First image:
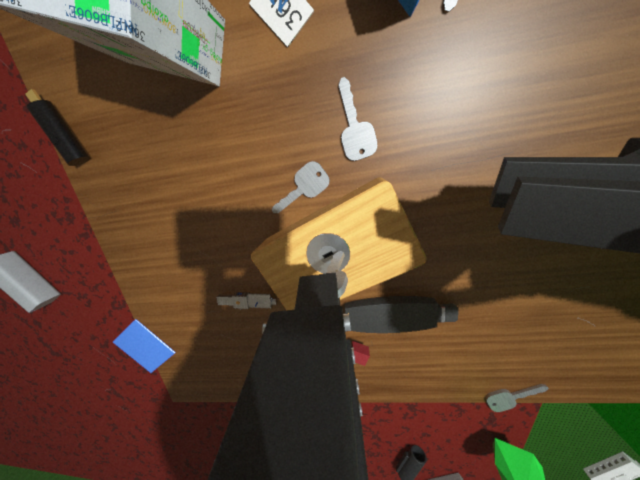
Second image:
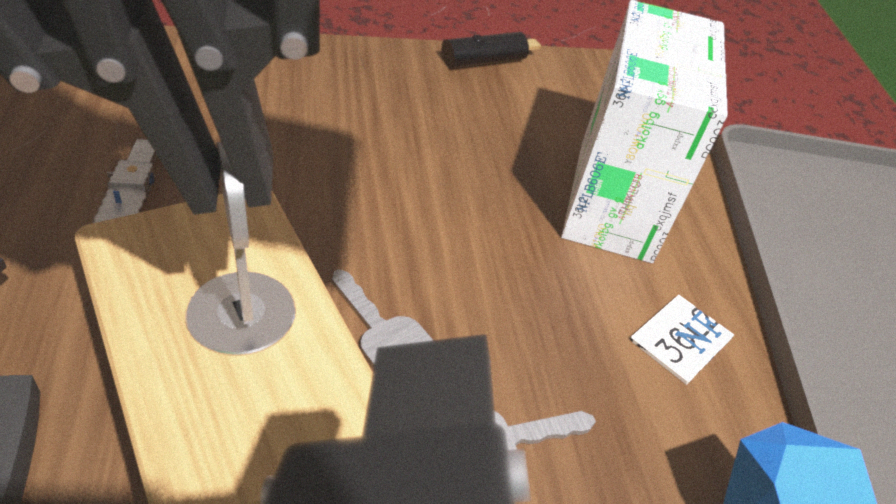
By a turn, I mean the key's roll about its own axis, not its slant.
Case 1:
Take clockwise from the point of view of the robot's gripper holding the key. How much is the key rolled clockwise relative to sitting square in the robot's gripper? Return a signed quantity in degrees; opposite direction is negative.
-14
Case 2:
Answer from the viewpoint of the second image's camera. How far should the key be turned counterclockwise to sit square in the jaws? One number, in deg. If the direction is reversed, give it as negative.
-14
